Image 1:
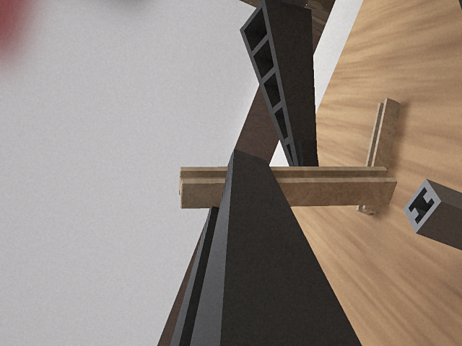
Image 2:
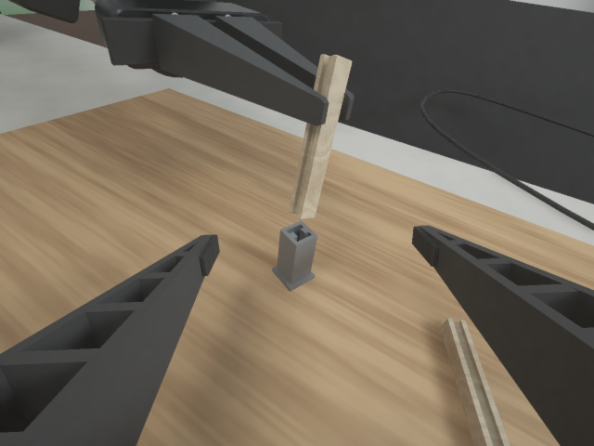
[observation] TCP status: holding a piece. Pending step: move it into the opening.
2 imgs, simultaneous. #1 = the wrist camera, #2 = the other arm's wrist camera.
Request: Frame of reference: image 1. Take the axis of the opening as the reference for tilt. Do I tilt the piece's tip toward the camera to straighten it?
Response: Yes.
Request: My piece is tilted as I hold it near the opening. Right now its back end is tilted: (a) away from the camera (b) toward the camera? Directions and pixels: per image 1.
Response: b
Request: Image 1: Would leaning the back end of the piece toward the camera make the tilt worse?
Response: Yes
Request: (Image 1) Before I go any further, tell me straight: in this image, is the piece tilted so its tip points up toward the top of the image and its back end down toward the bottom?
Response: Yes
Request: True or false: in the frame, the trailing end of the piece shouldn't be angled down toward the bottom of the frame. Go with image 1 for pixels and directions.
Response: True
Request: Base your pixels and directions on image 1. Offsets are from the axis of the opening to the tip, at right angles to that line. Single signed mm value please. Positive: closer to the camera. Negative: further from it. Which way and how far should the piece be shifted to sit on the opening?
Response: 0.9
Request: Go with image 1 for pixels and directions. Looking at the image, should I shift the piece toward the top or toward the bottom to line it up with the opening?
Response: Shift it toward the bottom of the image.
